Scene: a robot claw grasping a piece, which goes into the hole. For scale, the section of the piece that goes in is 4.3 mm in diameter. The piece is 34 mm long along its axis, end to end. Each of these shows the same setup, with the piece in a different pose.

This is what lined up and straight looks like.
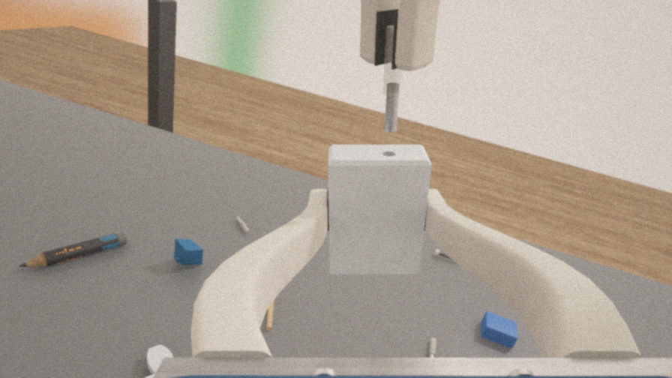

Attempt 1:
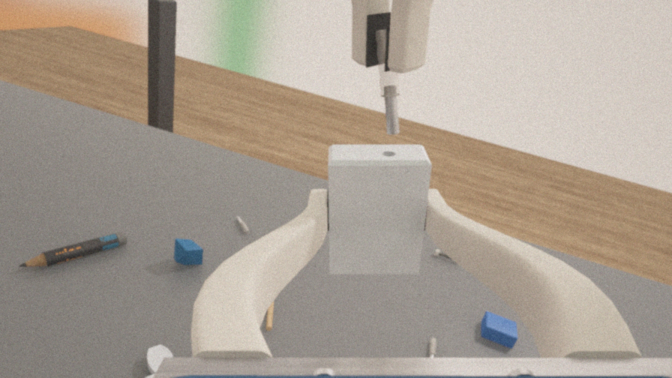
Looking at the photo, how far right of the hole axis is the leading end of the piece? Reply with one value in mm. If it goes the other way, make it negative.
1.1

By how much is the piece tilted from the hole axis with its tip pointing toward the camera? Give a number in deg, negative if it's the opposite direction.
6
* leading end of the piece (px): (393,133)
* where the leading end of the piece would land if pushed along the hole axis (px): (391,154)

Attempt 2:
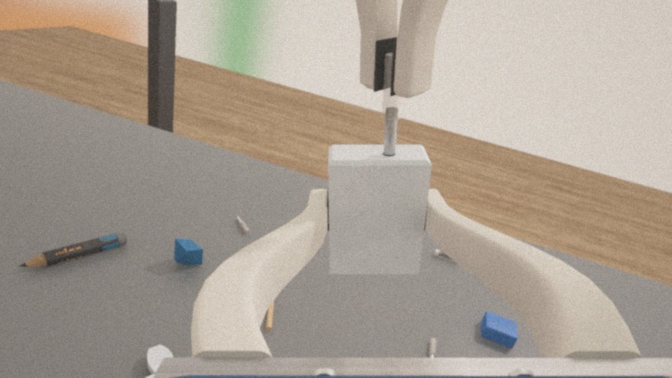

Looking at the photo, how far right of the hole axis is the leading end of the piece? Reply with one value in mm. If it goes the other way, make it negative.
0.1

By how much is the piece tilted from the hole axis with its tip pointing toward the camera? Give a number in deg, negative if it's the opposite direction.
0
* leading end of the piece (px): (389,152)
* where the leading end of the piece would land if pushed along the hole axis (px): (389,153)

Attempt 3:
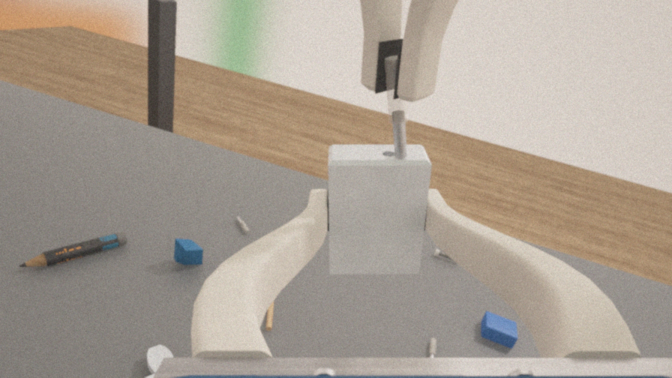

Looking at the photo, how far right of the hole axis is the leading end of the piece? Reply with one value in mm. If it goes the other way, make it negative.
4.4
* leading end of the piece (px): (400,156)
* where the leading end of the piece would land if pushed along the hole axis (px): (400,157)

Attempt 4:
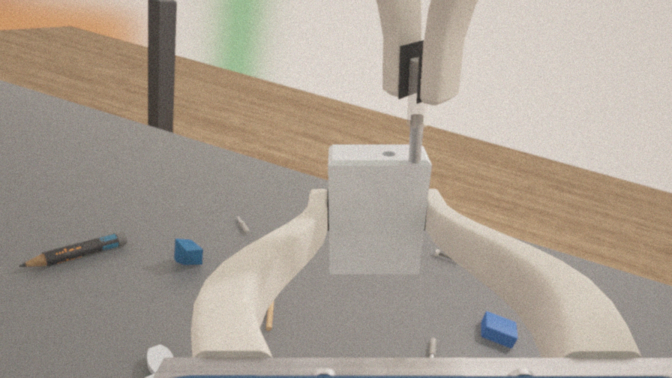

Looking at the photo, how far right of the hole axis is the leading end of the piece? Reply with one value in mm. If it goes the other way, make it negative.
9.2

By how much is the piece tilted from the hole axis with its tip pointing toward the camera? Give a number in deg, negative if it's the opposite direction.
-1
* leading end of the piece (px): (414,161)
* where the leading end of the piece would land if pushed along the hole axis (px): (414,162)

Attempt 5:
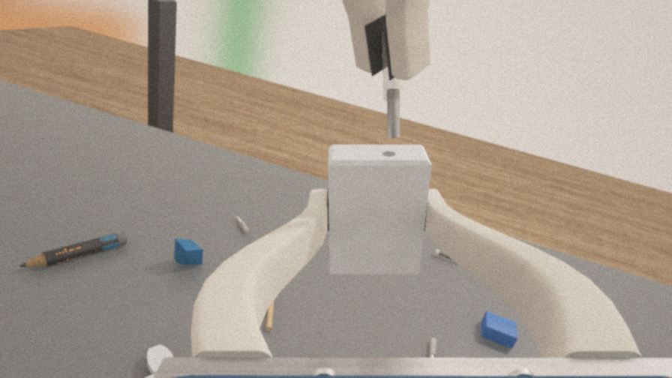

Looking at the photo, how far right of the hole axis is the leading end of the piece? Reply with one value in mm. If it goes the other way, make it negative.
1.3

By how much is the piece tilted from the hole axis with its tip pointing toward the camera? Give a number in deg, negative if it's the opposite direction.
0
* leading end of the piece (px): (393,136)
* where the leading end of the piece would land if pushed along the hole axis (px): (392,156)

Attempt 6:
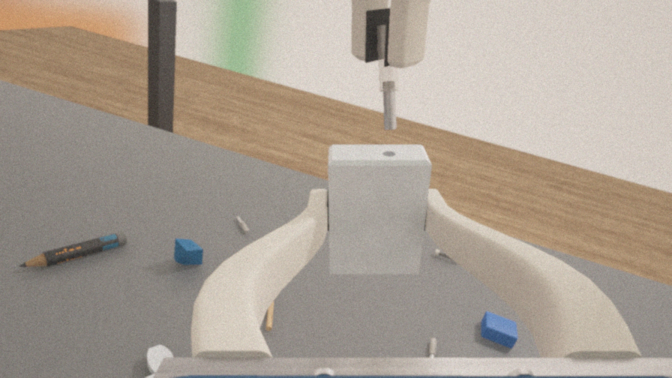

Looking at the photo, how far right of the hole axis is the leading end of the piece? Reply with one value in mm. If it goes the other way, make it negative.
0.0

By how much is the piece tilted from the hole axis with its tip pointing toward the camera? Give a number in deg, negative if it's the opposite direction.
10
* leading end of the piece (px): (390,128)
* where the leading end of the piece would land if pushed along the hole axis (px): (388,152)

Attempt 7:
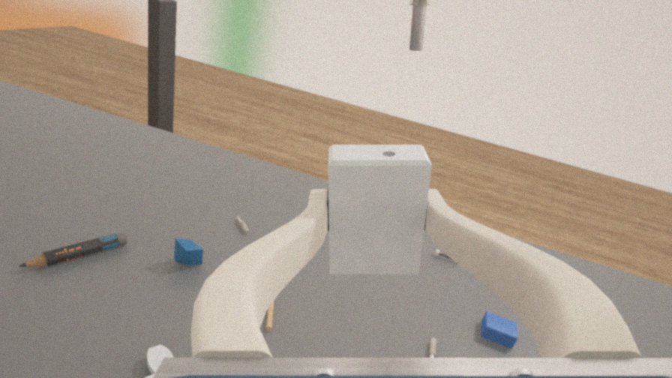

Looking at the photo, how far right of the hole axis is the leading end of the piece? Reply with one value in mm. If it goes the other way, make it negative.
6.5

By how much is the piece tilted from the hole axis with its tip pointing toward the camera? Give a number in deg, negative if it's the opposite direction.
0
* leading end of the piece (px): (415,49)
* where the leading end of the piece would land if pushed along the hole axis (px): (406,153)
